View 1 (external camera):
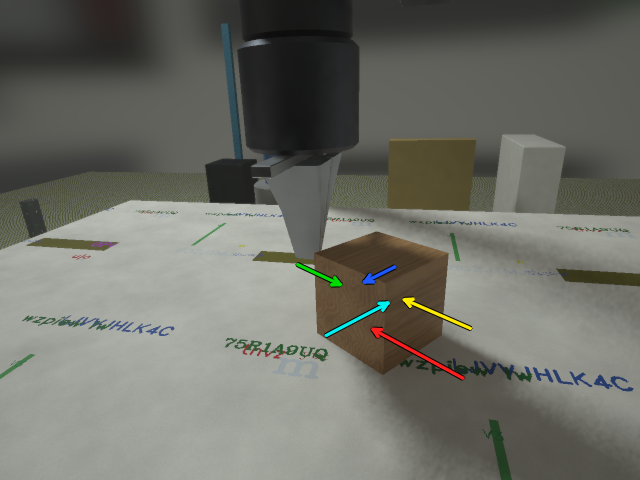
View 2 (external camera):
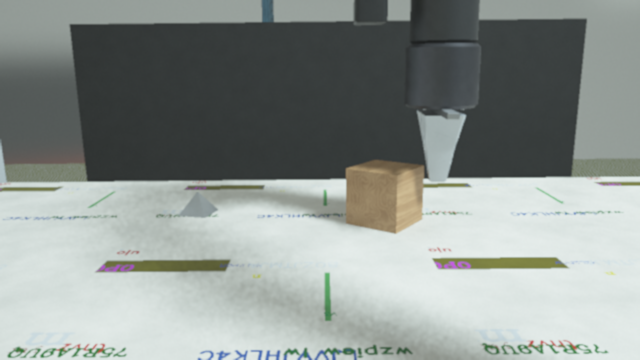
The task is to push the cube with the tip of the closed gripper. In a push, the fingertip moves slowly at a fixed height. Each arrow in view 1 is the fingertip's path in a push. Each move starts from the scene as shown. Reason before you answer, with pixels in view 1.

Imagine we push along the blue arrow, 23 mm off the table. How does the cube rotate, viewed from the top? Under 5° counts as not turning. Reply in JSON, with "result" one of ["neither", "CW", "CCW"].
Center of mass: (379, 295)
Path: (394, 266) to (364, 281)
Looking along the push, its line passes 28 mm right of the center of mass.
Pushing on the right turns it counterclockwise.
Answer: {"result": "CCW"}

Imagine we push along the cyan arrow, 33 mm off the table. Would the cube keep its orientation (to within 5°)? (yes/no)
Center of mass: (379, 295)
Path: (326, 335) to (387, 303)
Looking along the push, its line passes 15 mm right of the center of mass.
Pushing on the right turns it counterclockwise.
Answer: no

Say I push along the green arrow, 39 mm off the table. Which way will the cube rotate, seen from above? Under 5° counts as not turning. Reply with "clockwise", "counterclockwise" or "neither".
Center of mass: (379, 295)
Path: (297, 264) to (340, 284)
Looking along the push, its line passes 21 mm right of the center of mass.
Pushing on the right turns it counterclockwise.
Answer: counterclockwise
